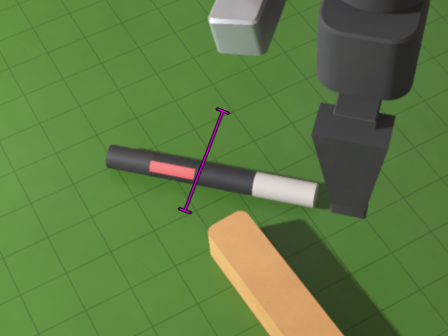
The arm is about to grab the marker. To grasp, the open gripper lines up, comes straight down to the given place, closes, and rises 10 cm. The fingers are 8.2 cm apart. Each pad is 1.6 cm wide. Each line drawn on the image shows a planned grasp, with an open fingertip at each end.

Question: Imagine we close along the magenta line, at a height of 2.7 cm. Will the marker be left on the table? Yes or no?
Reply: Yes
